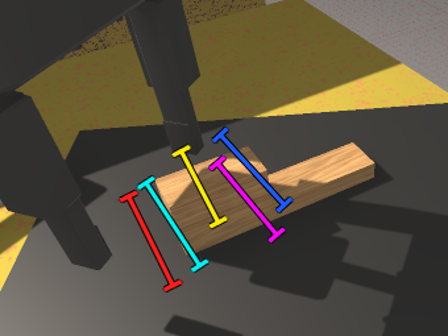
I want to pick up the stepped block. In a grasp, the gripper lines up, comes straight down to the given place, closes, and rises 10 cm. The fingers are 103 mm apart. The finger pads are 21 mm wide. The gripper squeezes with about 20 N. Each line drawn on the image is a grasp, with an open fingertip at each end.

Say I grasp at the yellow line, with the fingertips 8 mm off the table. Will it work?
No
